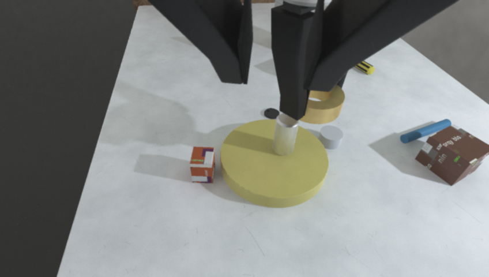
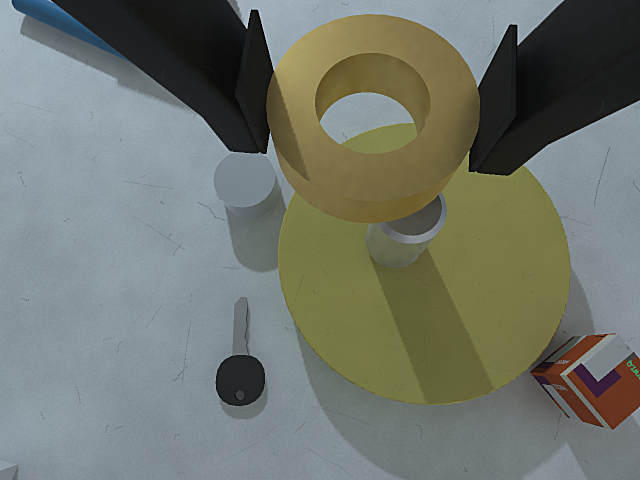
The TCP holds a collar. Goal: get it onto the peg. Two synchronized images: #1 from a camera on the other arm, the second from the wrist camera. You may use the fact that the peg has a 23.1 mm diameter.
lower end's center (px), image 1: (312, 106)
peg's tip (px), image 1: (288, 118)
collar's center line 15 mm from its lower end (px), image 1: (315, 93)
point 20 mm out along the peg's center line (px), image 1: (290, 102)
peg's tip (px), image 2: (410, 206)
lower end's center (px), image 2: (367, 135)
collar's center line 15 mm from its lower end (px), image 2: (371, 106)
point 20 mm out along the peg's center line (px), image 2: (423, 181)
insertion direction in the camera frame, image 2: [0.04, 0.26, 0.97]
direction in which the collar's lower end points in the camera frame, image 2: [0.03, 0.27, 0.96]
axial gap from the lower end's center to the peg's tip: 15.1 mm
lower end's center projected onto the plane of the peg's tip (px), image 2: (364, 158)
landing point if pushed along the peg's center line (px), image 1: (309, 118)

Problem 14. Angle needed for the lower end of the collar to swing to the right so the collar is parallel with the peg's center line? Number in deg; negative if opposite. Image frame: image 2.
+0.7

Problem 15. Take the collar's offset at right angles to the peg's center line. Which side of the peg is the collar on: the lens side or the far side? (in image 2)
the far side

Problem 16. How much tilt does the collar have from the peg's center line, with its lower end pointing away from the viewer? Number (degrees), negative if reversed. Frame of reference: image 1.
+1.1

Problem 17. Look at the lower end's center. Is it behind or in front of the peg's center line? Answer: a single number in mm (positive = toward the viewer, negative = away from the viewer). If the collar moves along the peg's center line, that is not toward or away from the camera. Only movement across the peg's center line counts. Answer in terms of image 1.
-6.8

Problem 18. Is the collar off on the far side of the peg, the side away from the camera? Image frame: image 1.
Yes
